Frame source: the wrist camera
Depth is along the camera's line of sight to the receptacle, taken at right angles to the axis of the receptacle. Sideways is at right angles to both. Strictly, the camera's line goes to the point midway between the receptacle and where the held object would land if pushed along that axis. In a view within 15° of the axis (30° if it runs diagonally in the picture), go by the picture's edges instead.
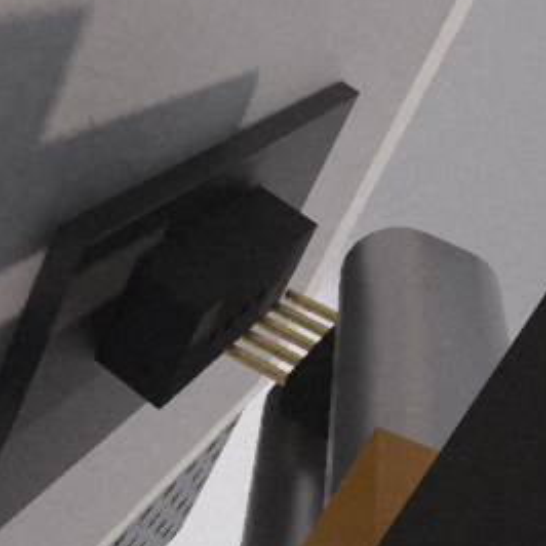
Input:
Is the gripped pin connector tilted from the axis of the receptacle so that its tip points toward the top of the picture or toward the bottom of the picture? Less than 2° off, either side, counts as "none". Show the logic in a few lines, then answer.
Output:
Tip at (258, 319)
10 mm back along its center line: (337, 359)
If it were straight, that would be at (332, 372)
The difference has a component of 13.9 px toward the top of the picture
At about 9.67 px/mm, that's 13.9 / 9.67 = 1.4 mm
Its back end leans asin(1.4 / 10) = 8° that way, so its tip points toward the bottom of the picture
=> Down
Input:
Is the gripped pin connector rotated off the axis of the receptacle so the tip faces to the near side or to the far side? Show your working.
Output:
Tip at (258, 319)
10 mm back along its center line: (337, 359)
If it were straight, that would be at (332, 372)
The difference has a component of 1.0 px to the near side
At about 0.98 px/mm, that's 1.0 / 0.98 = 1.0 mm
Its back end leans asin(1.0 / 10) = 6° that way, so its tip points to the far side
=> Far side
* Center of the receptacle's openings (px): (245, 308)
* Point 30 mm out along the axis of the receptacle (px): (475, 475)
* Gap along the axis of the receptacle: 1.9 mm
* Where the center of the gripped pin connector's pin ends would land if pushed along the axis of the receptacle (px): (244, 309)
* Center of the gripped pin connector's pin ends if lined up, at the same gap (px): (259, 318)
